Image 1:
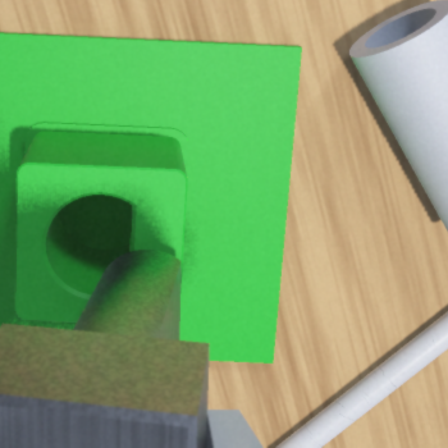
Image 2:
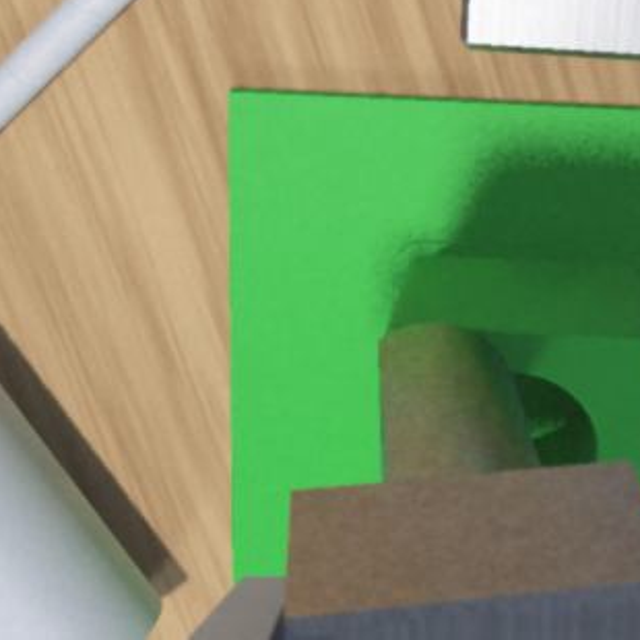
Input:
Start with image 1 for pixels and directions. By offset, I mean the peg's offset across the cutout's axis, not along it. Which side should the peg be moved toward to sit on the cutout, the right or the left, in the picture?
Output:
left

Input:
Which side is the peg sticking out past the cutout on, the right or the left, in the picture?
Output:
right

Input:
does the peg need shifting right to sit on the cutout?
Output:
no

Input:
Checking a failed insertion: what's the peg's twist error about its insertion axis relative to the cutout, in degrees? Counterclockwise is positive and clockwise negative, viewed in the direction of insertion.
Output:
2.3°

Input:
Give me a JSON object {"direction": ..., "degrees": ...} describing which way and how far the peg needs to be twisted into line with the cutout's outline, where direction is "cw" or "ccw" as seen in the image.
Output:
{"direction": "cw", "degrees": 2.3}

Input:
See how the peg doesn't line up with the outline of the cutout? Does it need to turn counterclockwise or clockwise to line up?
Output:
clockwise

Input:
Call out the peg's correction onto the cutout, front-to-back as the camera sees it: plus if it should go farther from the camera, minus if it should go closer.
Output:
-9.4 mm

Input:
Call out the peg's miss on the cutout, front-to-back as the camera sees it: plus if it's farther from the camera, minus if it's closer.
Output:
+9.4 mm

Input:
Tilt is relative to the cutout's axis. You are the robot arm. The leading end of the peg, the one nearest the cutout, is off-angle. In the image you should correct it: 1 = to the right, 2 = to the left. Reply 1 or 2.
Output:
2

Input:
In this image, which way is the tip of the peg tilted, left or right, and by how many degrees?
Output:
Right, 10.1 degrees

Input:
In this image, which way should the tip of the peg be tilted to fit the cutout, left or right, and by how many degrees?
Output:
Left, 10.1 degrees
